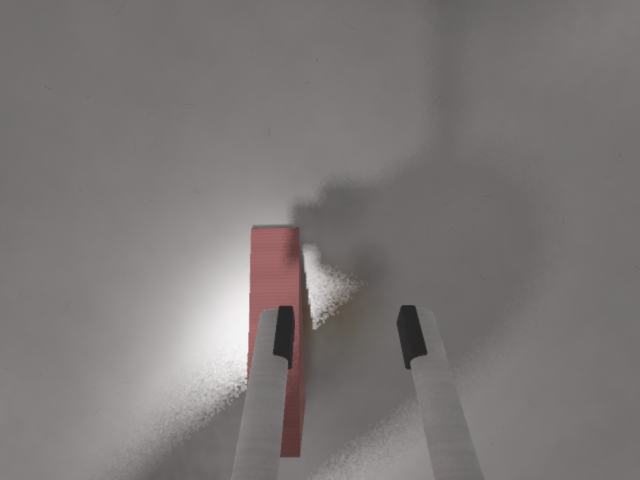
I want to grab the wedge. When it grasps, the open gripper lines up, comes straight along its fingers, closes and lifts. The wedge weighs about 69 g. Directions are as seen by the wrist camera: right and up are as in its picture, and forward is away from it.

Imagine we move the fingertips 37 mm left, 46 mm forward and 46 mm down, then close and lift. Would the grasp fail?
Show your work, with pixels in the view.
Open fingertips: (238, 374) and (315, 374)
Their height above the table: 18 mm
Way in: clear.
The fingers overlap it by 32 mm from their tips.
Width at the pads: 28 mm
Once gripped, the pads press on it head-on.
Weight: about 69 g
Center of mass: (277, 355)
The pads can hold that.
Answer: No.

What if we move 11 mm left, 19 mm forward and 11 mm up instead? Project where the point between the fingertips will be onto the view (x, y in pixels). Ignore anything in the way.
(320, 282)

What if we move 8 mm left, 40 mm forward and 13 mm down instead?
(326, 320)

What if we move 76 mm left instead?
(170, 314)

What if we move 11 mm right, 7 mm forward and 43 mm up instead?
(368, 216)

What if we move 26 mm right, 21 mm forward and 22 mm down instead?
(393, 347)

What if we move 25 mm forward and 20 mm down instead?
(341, 340)

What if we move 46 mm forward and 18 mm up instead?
(339, 264)

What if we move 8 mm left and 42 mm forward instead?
(326, 296)
